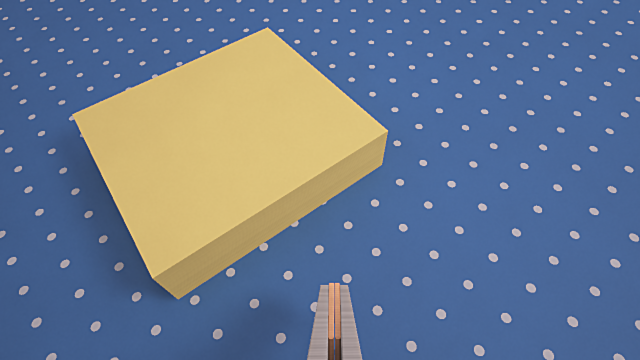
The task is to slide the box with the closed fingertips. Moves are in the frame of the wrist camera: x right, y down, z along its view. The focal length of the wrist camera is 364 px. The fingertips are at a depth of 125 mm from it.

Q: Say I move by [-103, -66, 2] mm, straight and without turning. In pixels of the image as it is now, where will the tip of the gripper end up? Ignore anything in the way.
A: [35, 105]

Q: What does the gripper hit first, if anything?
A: Nothing
